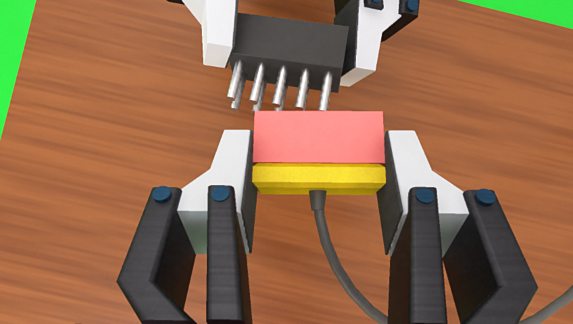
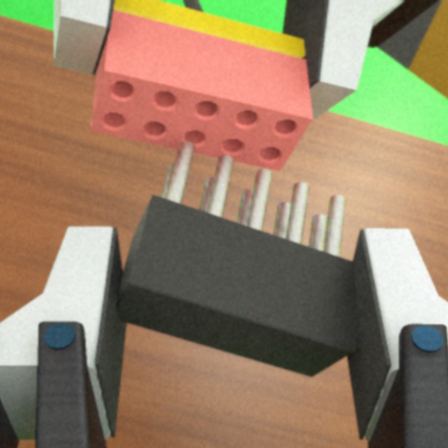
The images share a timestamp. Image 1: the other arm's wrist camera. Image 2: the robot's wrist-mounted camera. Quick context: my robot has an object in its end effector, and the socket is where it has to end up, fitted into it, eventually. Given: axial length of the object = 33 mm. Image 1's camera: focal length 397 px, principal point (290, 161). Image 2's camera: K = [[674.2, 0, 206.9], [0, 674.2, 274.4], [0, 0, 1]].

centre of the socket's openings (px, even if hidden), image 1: (317, 119)
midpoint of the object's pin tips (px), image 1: (276, 111)
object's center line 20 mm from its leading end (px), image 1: (286, 63)
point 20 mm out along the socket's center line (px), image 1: (317, 64)
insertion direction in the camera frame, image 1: [-0.01, 0.97, -0.24]
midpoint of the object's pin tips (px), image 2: (256, 184)
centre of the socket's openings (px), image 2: (200, 125)
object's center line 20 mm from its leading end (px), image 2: (241, 270)
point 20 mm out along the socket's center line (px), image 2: (200, 208)
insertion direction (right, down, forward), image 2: [0.00, -0.85, 0.52]
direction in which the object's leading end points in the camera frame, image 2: [0.18, -0.87, 0.46]
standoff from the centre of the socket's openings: 5.7 mm
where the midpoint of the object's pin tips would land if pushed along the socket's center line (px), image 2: (255, 162)
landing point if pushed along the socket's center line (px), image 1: (276, 126)
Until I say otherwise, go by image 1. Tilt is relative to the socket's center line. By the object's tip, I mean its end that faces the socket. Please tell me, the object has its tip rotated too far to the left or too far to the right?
Too far to the left.
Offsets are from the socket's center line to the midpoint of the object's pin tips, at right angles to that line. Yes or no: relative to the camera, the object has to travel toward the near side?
Yes
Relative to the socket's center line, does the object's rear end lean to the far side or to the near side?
far side
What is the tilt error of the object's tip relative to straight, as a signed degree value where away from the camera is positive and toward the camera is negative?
-7°
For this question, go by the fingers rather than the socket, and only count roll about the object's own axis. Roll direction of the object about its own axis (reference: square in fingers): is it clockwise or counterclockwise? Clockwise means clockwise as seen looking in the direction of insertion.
clockwise
